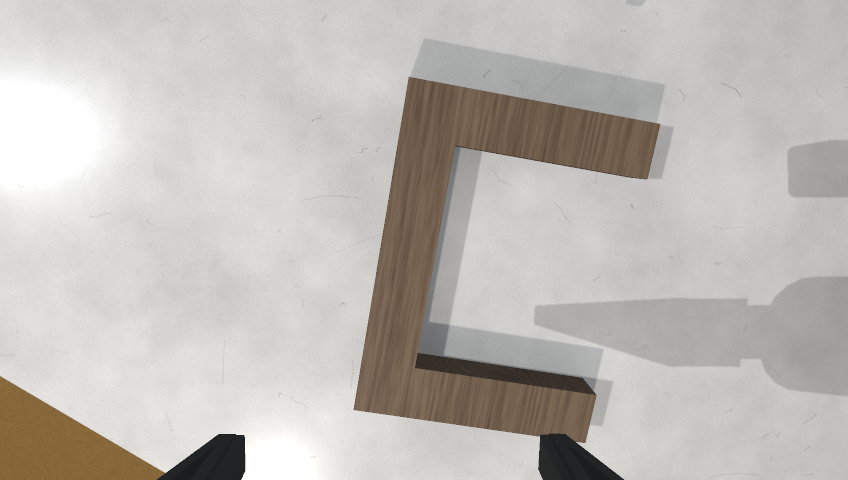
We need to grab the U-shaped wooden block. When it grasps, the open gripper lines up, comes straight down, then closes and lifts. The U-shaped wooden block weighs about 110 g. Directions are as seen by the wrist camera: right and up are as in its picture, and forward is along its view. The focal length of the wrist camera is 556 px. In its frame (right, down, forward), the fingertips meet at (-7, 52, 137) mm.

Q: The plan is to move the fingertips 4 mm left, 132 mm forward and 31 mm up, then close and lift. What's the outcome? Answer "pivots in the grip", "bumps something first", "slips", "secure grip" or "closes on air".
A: secure grip

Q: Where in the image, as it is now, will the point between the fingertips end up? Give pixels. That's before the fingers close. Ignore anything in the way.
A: (399, 284)

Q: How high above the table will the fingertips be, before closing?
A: 14 mm
